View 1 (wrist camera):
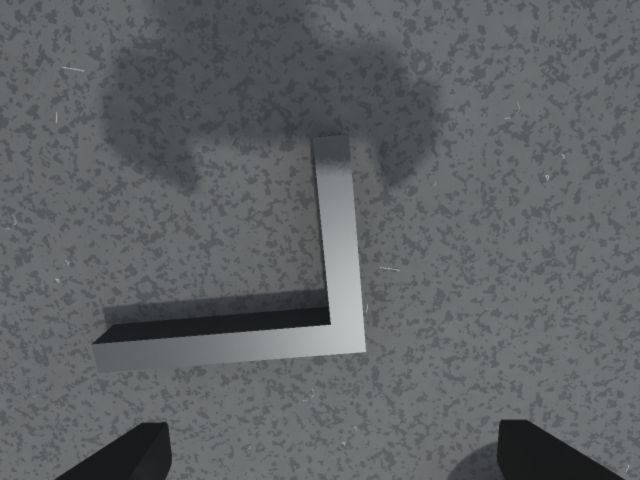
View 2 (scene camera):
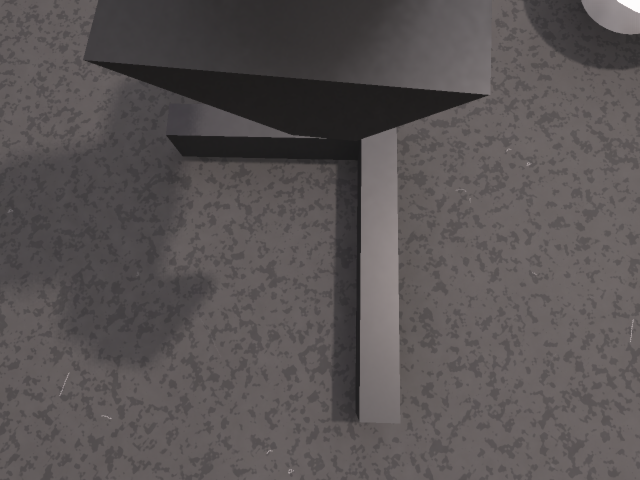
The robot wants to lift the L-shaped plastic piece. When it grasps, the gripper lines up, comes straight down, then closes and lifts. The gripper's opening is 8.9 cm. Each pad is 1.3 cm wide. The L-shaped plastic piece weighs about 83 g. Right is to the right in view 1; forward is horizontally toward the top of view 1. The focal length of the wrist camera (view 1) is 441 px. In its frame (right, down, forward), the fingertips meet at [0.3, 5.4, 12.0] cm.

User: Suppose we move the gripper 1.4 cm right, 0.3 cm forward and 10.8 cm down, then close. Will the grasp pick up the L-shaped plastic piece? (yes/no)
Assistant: yes

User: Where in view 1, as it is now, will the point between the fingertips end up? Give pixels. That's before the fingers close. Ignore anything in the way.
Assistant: [358, 290]

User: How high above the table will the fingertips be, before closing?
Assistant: 1.8 cm

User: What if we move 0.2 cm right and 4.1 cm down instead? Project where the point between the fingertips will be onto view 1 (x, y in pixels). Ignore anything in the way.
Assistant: [336, 363]

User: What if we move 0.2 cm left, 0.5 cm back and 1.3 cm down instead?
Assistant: [326, 424]

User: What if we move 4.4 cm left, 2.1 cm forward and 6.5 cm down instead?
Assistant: [223, 285]

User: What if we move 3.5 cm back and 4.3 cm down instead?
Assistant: [330, 442]

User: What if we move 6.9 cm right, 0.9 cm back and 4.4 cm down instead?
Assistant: [518, 382]

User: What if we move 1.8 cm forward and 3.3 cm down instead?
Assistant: [331, 327]

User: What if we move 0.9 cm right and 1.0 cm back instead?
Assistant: [366, 472]

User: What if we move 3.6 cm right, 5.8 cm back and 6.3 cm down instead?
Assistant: [413, 458]
